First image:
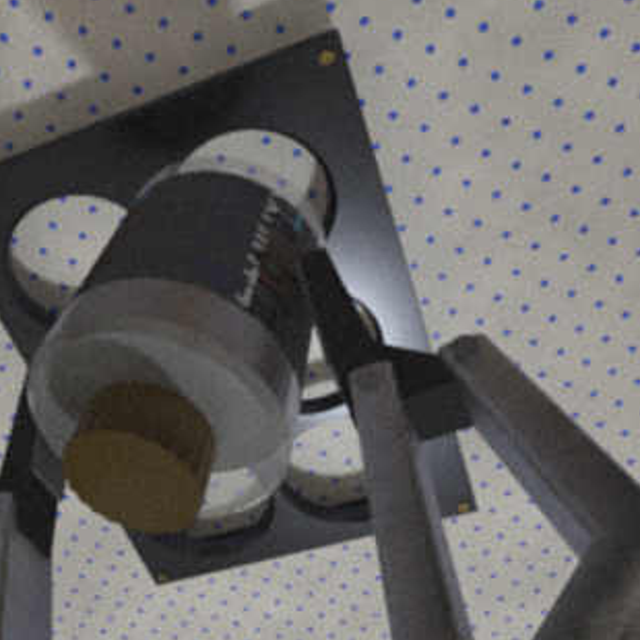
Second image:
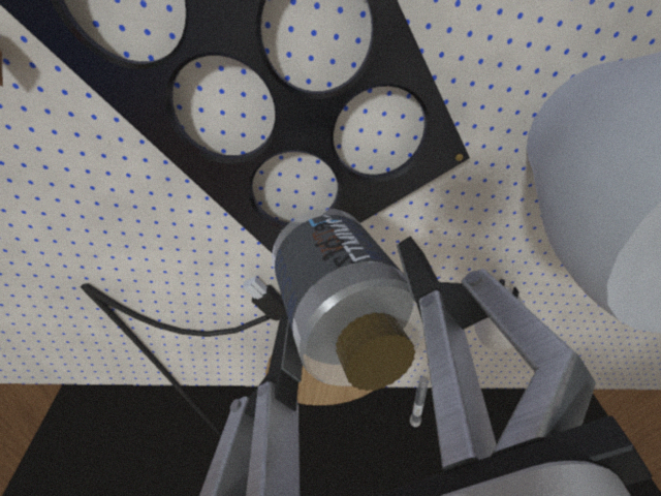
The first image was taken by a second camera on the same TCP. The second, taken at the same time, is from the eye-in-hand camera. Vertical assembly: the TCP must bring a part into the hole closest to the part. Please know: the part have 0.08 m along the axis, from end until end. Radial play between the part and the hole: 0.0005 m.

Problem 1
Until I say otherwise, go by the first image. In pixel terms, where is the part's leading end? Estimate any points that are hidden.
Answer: [225, 242]
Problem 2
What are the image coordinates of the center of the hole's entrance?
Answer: [248, 210]
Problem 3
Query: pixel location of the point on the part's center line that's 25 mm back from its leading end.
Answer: [203, 298]
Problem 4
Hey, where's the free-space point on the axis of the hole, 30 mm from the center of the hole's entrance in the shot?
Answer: [256, 252]
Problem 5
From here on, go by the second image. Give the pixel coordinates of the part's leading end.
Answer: [320, 252]
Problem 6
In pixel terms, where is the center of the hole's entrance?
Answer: [295, 194]
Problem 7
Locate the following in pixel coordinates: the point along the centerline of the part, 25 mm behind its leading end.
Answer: [334, 277]
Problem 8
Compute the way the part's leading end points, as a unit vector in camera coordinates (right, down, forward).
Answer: [-0.29, -0.47, 0.83]
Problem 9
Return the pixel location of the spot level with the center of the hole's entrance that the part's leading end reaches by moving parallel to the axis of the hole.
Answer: [315, 205]
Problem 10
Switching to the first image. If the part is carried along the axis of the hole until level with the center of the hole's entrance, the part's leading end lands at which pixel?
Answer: [218, 177]
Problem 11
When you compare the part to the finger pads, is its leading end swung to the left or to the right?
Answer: right
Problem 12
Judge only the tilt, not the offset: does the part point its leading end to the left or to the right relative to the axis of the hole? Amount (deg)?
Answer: 15° right
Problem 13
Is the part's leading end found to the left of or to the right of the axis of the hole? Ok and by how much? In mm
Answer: 8.1 mm left
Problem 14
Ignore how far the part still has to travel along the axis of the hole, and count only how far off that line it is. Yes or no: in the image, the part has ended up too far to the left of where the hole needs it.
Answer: Yes
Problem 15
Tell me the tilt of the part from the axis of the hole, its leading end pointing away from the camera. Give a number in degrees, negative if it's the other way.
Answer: -4
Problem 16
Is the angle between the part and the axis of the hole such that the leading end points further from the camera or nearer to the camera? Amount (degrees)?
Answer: 4° nearer
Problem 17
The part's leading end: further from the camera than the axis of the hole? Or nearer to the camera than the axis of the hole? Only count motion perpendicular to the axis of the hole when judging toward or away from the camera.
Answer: nearer
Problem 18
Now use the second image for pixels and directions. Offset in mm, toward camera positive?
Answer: -8.7 mm
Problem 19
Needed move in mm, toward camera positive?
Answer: 8.7 mm
